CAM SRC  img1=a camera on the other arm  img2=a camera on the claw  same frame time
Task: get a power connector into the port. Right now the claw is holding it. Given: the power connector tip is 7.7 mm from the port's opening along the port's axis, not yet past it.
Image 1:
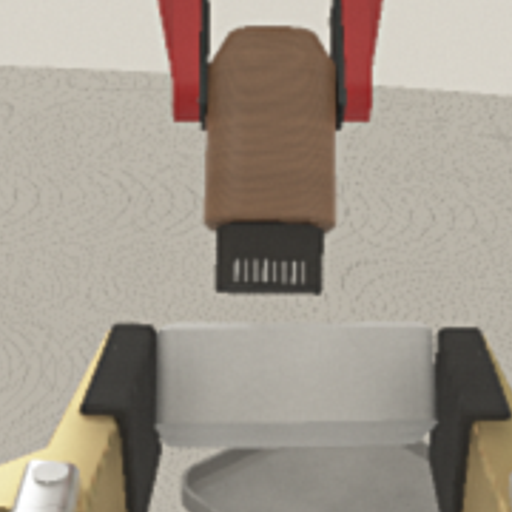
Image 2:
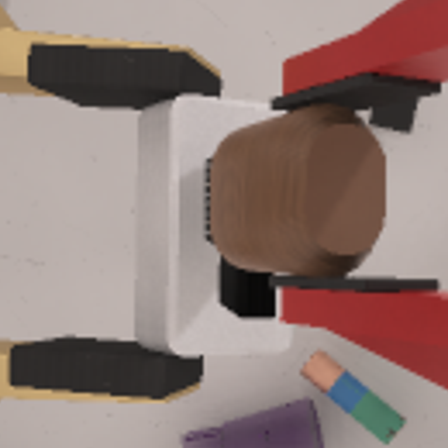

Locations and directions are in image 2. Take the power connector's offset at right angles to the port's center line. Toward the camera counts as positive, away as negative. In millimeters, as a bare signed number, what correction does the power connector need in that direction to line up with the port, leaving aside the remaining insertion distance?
-5.9

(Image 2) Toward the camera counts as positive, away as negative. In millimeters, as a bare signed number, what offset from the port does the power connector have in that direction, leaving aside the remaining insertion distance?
5.9

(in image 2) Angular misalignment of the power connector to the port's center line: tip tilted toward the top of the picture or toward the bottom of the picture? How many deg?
1° up

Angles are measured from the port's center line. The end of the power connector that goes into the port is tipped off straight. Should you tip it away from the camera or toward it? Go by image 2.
toward
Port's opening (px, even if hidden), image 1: (331, 343)
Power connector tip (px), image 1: (269, 290)
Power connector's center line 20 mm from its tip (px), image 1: (270, 174)
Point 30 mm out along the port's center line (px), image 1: (326, 183)
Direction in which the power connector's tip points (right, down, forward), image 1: [-0.01, 0.98, -0.21]
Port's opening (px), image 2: (248, 265)
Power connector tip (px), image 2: (235, 200)
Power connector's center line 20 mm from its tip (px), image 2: (276, 196)
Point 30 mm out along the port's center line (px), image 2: (340, 267)
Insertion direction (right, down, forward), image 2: [-0.54, -0.02, 0.84]
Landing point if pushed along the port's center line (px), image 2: (214, 202)
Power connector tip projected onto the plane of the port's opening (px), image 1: (269, 334)
